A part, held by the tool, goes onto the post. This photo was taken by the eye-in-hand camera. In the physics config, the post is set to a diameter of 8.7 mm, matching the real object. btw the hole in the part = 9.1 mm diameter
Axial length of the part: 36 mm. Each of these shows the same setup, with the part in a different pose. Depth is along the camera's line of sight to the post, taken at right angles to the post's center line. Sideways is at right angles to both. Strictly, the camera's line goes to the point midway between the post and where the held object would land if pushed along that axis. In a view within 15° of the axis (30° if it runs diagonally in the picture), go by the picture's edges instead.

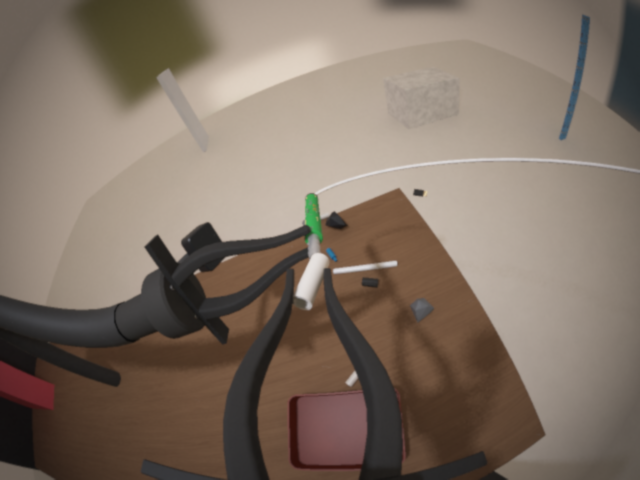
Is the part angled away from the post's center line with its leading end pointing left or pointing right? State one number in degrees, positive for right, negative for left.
20

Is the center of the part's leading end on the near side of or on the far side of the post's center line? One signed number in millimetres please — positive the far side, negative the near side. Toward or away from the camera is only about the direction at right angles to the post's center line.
-1
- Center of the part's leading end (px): (320, 260)

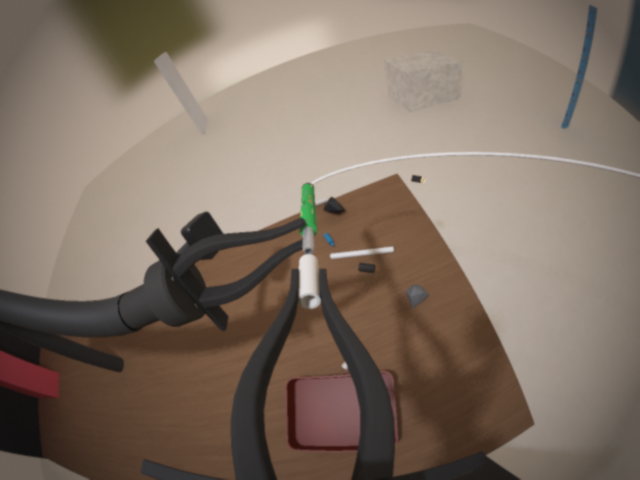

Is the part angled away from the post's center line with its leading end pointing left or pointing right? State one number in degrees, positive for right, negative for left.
0

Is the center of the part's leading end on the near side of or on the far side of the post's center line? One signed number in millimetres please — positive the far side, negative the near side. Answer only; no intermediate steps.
0
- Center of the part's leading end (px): (308, 261)

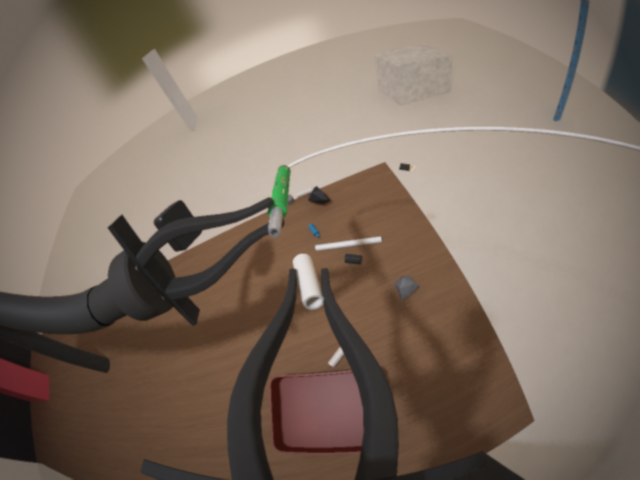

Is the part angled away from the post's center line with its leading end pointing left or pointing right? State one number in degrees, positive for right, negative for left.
-9

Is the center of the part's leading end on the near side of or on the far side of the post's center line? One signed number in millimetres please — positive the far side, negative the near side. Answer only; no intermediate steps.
20
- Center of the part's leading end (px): (302, 261)

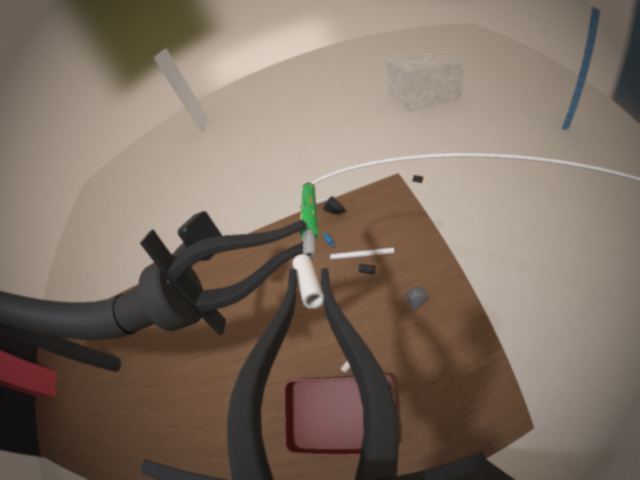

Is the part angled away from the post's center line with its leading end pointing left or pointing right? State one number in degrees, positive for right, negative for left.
-11

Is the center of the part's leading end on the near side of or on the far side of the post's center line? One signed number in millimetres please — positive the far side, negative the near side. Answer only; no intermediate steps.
2
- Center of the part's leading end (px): (301, 262)

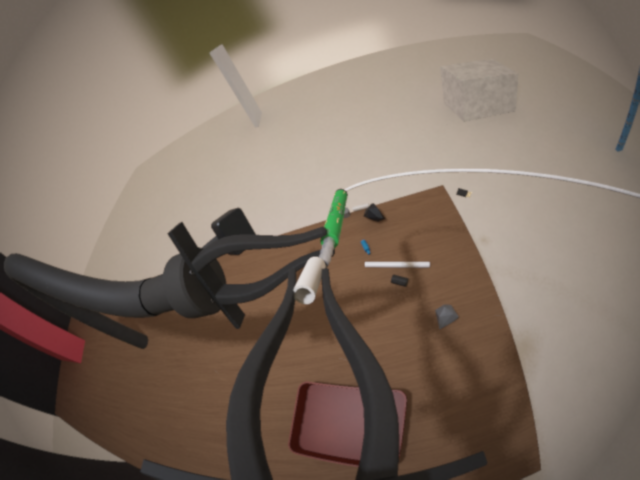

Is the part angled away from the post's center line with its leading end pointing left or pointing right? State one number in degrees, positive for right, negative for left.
3

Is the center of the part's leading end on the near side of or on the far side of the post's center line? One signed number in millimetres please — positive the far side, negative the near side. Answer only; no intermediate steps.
1
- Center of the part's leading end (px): (316, 265)

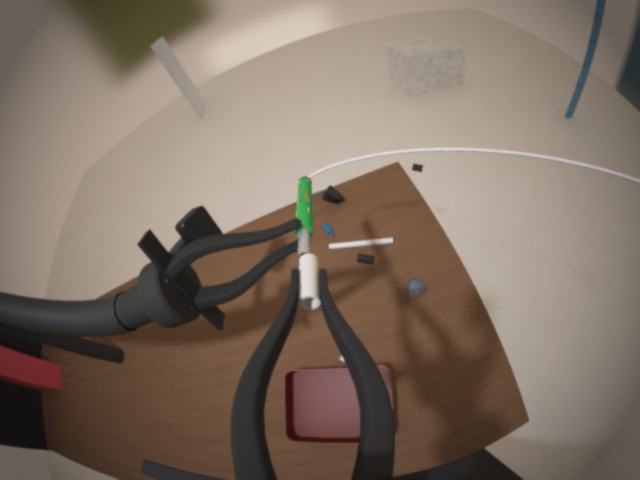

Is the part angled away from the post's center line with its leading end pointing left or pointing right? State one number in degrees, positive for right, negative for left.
0

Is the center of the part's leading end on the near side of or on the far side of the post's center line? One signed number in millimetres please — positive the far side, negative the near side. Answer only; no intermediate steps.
0
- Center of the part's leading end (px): (308, 260)

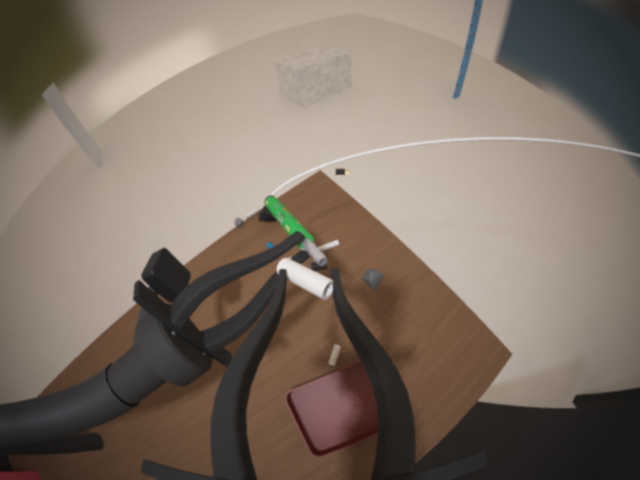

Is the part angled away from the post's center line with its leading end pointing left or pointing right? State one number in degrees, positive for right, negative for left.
-22

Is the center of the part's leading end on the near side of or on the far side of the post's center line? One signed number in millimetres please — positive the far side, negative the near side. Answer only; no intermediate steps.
-20
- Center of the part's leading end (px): (283, 266)

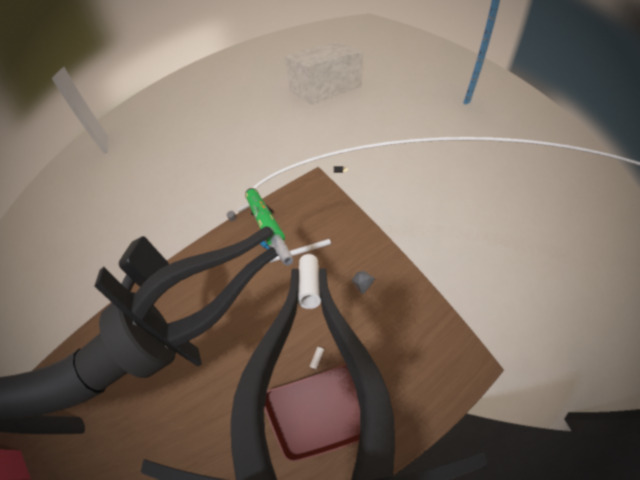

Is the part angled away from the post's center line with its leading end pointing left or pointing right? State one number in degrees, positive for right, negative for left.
19

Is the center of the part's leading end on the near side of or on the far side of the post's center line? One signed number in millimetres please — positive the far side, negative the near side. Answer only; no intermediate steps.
7
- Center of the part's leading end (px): (308, 261)
